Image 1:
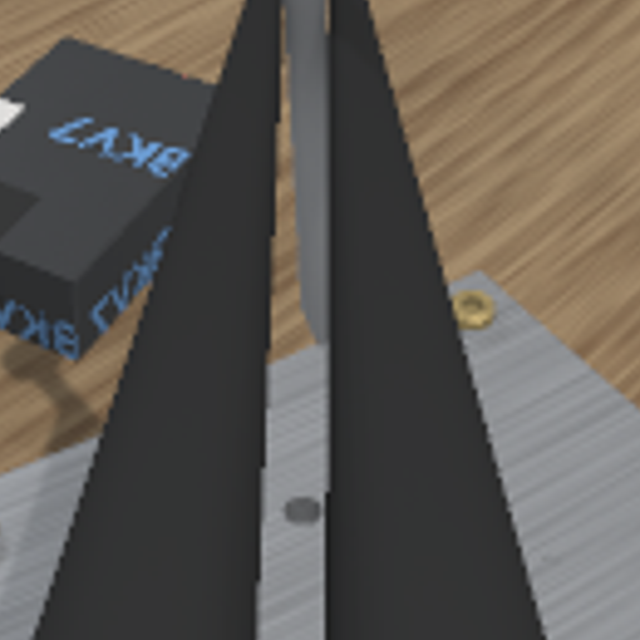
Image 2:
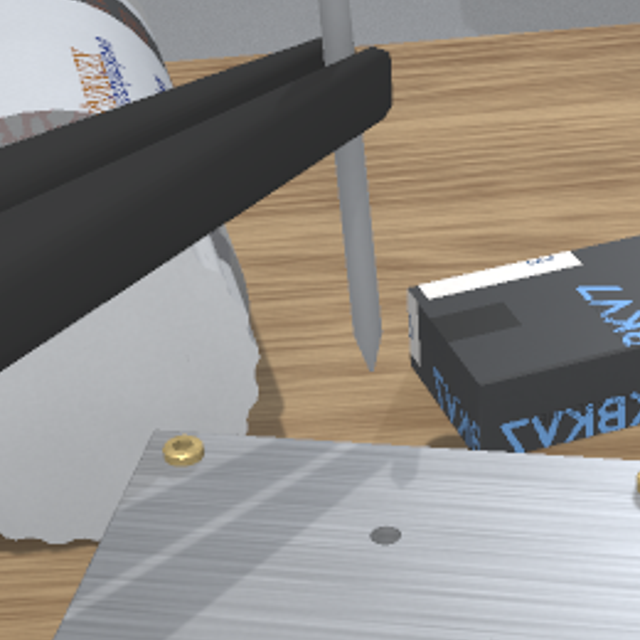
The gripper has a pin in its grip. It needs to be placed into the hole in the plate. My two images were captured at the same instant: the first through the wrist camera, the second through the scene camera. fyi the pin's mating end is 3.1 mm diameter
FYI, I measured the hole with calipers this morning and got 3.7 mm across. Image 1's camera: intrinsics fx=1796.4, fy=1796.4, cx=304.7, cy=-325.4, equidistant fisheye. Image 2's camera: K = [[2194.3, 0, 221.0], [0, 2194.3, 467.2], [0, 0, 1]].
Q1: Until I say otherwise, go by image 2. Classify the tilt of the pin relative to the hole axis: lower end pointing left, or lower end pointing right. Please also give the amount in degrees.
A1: right, 2°
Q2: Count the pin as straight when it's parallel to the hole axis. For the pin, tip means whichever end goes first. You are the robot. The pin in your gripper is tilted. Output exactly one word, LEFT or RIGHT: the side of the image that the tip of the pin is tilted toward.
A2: RIGHT
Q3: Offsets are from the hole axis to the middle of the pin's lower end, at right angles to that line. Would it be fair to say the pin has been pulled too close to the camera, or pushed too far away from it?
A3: pulled
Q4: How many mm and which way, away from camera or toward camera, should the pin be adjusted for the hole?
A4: 1.9 mm away from the camera.
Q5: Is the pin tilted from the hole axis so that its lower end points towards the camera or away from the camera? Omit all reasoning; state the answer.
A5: towards
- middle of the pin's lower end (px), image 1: (321, 346)
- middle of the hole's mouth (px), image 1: (303, 510)
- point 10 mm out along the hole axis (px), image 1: (305, 440)
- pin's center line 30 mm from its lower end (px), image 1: (307, 60)
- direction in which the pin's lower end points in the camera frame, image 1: [0.04, 0.92, 0.38]
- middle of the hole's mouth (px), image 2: (385, 535)
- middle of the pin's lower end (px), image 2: (371, 370)
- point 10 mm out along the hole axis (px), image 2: (381, 464)
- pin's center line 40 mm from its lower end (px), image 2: (336, 23)
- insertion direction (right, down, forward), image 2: [0.09, 0.82, 0.56]
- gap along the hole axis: 23.8 mm
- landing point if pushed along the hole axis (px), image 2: (382, 545)
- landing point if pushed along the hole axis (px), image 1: (315, 523)
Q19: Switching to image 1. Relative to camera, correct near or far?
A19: Far
